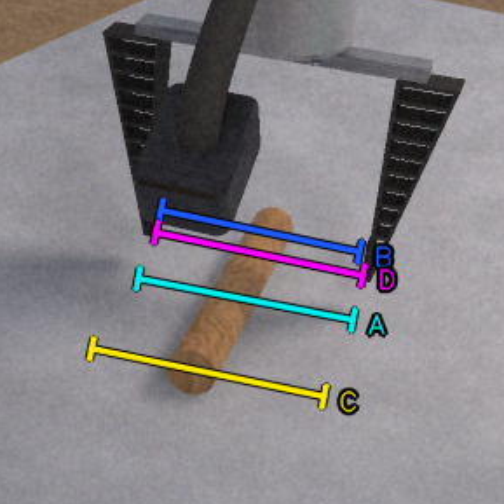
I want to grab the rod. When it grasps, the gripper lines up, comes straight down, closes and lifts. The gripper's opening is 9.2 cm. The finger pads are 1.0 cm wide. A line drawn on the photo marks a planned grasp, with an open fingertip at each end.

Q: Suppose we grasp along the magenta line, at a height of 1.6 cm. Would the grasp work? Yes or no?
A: No
